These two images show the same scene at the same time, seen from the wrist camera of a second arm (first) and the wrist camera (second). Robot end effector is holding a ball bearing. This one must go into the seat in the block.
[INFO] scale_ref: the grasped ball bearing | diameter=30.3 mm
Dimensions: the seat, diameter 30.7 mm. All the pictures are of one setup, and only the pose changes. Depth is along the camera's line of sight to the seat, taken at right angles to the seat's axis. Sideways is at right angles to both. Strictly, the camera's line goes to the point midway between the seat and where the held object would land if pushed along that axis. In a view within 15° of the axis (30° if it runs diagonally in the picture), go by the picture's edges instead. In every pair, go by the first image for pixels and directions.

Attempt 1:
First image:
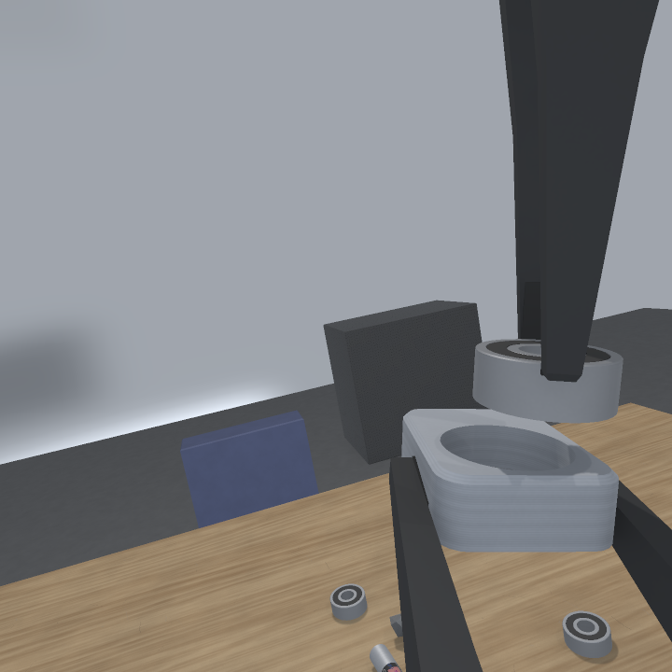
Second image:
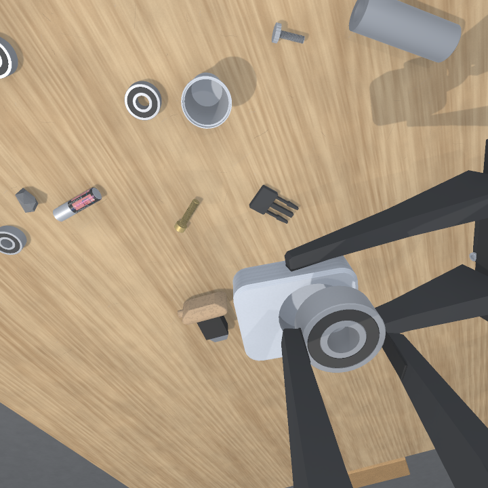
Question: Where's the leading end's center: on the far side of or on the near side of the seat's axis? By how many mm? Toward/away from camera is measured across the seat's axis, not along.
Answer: near side, 2.4 mm
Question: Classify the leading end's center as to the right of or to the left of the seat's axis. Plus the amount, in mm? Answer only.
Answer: right, 7.2 mm
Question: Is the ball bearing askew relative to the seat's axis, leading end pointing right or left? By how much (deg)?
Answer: 0°
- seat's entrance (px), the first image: (505, 445)
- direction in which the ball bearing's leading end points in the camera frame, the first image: [-0.01, 0.99, 0.16]

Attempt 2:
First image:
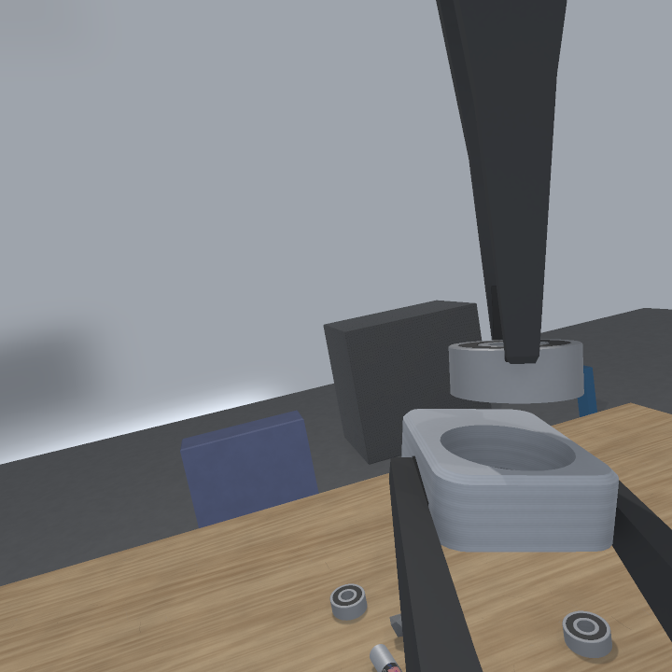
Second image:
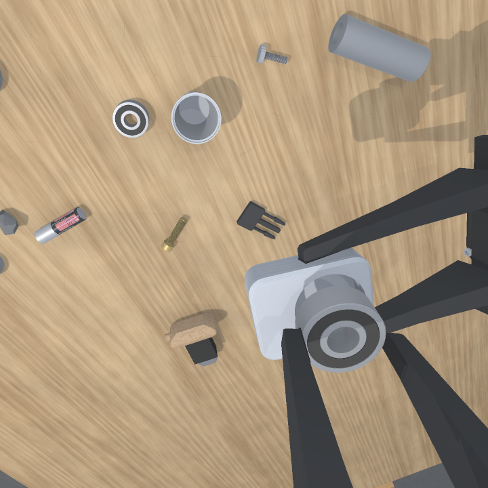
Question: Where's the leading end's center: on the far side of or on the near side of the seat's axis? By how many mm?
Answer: far side, 3.4 mm
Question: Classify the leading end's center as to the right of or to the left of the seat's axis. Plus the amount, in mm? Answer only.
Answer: right, 1.2 mm
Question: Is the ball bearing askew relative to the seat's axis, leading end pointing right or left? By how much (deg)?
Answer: right, 6°
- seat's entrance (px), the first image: (505, 445)
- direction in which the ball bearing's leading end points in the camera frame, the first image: [0.05, 1.00, 0.05]
